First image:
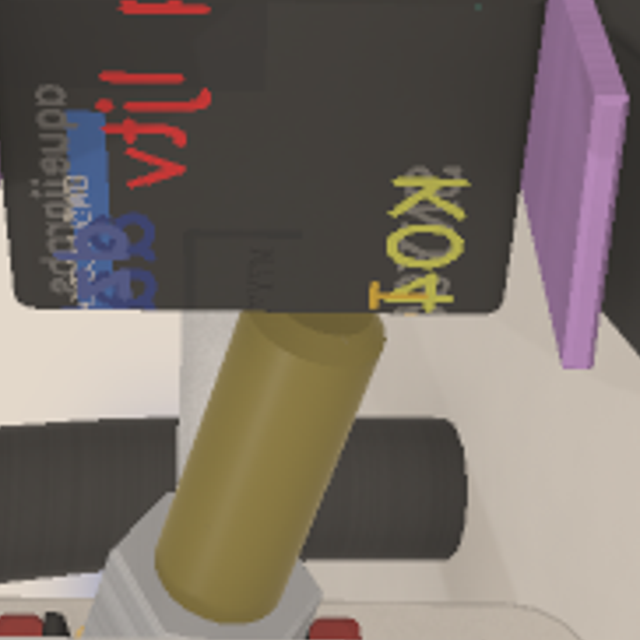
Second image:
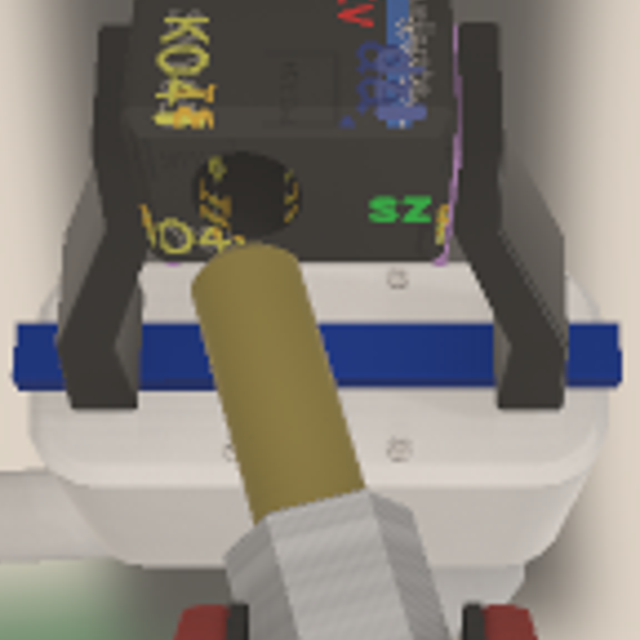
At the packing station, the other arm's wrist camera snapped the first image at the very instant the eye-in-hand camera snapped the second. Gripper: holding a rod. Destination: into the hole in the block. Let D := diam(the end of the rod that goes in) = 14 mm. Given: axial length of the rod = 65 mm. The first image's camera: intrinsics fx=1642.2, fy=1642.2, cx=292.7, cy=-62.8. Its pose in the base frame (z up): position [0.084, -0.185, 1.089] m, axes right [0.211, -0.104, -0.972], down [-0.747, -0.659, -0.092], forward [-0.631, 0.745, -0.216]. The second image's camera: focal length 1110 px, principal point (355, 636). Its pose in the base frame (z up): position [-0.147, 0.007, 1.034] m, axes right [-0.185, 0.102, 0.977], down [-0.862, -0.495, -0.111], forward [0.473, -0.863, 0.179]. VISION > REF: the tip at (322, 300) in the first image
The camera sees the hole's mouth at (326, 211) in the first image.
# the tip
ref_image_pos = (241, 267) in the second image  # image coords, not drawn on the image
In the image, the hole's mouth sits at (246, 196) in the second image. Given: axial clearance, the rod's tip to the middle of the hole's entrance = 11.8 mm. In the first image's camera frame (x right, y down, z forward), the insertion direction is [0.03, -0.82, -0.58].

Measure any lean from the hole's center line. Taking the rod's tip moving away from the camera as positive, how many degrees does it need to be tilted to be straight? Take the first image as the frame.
-12°

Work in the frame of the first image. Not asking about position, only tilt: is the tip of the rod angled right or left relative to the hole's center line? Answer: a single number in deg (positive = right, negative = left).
15

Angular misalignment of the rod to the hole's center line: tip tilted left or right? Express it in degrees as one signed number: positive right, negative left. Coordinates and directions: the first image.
15

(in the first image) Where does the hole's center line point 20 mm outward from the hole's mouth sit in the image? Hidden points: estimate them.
(318, 358)

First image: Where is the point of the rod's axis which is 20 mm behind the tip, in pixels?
(262, 457)

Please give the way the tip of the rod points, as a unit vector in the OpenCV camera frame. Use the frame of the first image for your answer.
[0.29, -0.87, -0.39]

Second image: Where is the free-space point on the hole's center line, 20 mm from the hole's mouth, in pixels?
(239, 320)

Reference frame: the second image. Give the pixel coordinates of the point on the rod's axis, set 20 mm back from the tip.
(282, 410)

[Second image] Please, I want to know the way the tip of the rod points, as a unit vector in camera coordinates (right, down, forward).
[-0.27, -0.94, 0.22]

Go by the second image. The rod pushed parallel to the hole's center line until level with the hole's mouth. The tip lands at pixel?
(245, 195)

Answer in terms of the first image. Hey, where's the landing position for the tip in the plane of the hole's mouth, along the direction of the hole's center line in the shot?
(327, 210)
